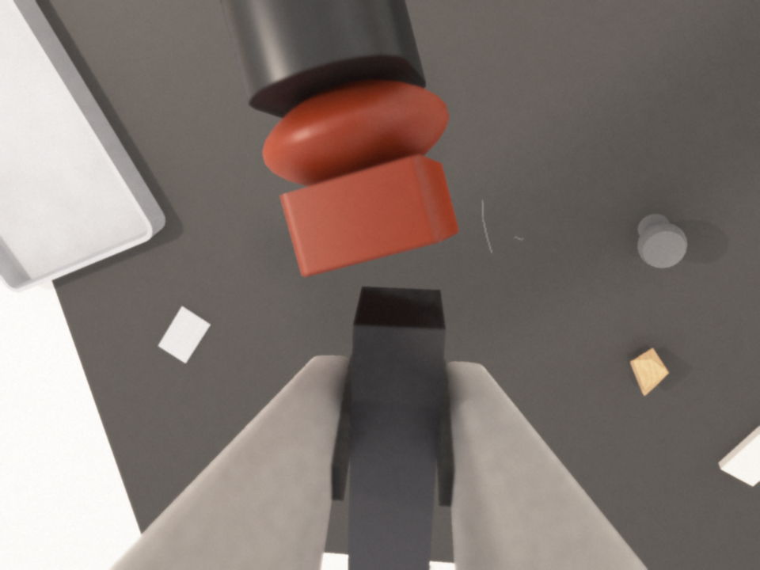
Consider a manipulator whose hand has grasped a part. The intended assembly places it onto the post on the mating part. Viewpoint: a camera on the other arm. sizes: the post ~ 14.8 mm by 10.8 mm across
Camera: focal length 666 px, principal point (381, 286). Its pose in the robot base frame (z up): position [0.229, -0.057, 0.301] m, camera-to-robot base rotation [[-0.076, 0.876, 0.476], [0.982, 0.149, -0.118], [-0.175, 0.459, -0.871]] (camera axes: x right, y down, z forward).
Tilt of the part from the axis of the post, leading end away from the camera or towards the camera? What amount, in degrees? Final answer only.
13° towards

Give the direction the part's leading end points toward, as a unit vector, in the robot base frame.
[0.86, 0.39, 0.33]

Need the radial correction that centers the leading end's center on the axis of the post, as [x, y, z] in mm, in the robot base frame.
[-0.1, 1.8, -0.3]

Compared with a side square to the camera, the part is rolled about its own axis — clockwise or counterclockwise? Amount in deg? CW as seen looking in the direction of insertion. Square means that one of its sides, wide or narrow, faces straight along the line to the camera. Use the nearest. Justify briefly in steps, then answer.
Across its leading end, its midline runs from (326, 269) to (452, 236)
Square to the camera, that would run from (323, 270) to (452, 236)
So it's rolled about 12° clockwise
Answer: 12° clockwise

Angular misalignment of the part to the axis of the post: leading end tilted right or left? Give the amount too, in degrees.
17° right

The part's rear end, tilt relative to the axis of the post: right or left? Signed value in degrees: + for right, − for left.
-17

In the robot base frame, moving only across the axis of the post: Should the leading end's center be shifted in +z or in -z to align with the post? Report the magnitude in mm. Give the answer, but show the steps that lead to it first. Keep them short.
Move right ≈ 1.8 mm, along [-0.05, 0.99, -0.14]
Move away from the camera ≈ 0.0 mm, along [0.18, -0.13, -0.97]
z: 1.8 × -0.14 + 0.0 × -0.97 = -0.3 mm
Answer: 0.3 mm -z

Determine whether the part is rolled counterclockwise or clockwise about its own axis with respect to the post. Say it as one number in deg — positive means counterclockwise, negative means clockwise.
-9

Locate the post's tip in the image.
(400, 306)

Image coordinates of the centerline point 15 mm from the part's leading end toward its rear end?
(356, 134)

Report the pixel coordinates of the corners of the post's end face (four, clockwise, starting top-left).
(361, 286), (440, 289), (445, 329), (353, 325)

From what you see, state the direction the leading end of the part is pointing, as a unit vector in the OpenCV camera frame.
[0.26, 0.96, 0.07]

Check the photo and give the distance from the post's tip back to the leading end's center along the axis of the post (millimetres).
6.9

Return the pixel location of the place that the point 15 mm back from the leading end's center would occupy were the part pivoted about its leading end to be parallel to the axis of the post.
(392, 129)

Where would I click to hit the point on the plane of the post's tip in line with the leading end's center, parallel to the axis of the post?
(385, 305)
